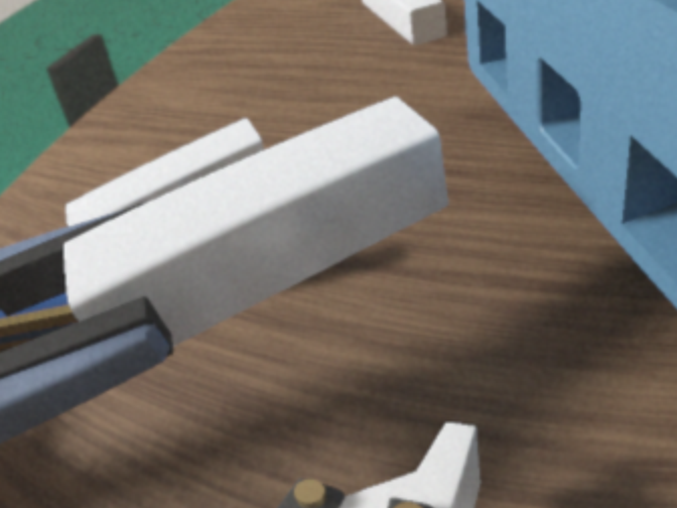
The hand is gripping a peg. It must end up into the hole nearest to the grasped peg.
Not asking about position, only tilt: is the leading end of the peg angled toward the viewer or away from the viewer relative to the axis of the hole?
Away
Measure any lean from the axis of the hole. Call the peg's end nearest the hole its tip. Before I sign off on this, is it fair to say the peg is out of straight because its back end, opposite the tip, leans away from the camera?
No
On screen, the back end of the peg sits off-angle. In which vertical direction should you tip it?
Up
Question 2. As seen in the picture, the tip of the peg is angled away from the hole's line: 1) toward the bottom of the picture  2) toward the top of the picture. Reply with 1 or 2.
2
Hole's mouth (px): [557, 112]
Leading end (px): [420, 151]
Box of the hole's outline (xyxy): [538, 57, 579, 170]
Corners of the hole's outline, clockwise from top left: [538, 57], [579, 95], [577, 170], [538, 127]
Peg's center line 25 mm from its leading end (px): [311, 201]
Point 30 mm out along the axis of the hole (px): [429, 148]
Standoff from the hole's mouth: 0.0320 m
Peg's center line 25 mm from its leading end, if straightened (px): [303, 185]
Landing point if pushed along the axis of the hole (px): [557, 113]
